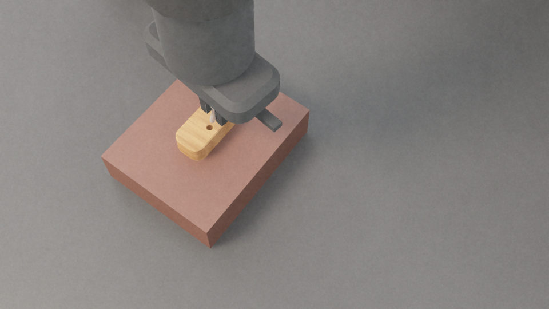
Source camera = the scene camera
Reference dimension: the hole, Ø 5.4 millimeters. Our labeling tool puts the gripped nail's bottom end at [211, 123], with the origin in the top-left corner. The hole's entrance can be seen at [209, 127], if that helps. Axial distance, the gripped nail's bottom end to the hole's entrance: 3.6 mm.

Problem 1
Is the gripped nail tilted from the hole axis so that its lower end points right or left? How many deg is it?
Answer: Left, 7.5 degrees
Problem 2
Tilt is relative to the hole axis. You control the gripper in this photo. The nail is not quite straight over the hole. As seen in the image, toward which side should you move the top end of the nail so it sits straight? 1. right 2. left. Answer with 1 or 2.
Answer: 2
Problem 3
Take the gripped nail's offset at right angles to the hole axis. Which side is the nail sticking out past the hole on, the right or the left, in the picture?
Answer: right
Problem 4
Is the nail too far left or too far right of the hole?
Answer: right
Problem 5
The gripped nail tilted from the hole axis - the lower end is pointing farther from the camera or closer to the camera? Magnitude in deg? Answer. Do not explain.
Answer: Farther, 12.4 degrees
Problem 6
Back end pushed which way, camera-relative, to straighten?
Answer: Away from the camera.
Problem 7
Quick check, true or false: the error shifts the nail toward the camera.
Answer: False
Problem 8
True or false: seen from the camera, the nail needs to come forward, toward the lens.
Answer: True
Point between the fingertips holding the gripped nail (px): [218, 112]
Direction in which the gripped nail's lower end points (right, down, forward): [-0.18, 0.29, 0.94]
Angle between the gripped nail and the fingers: 14.5 degrees
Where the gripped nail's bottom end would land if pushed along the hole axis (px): [212, 125]
